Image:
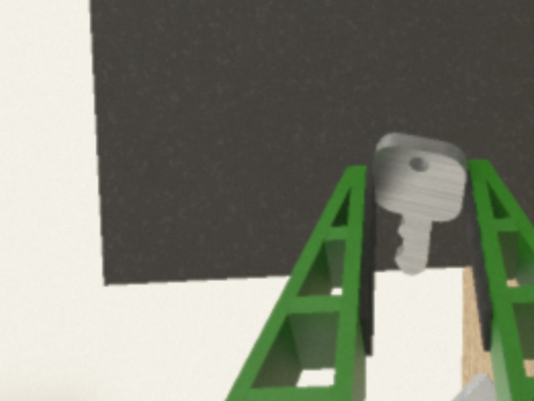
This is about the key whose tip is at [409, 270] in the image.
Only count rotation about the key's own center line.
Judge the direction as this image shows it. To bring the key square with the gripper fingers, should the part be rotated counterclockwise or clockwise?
counterclockwise
